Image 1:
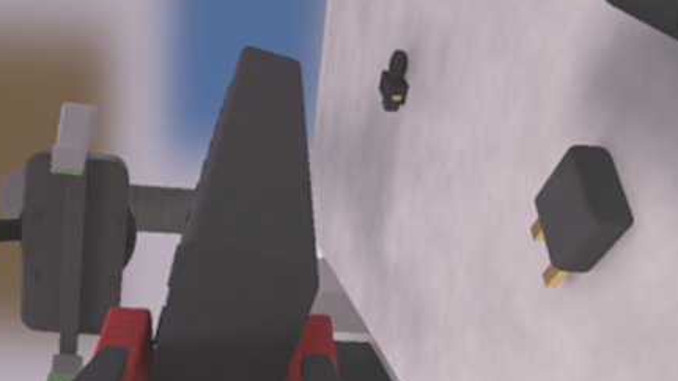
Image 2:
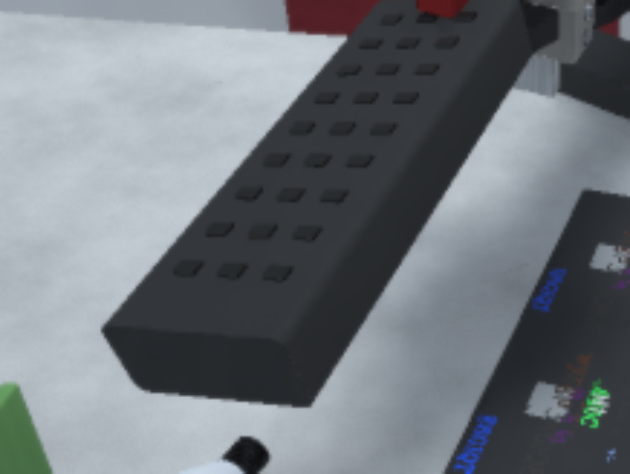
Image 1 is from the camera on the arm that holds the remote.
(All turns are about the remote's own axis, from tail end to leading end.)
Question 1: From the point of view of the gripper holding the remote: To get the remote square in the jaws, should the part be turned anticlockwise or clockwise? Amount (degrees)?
14.1° anticlockwise

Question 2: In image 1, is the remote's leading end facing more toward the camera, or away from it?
Away

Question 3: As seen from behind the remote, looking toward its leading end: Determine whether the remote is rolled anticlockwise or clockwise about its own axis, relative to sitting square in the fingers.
Clockwise

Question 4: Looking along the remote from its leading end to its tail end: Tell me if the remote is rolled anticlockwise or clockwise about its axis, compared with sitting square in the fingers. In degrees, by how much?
14.1° anticlockwise
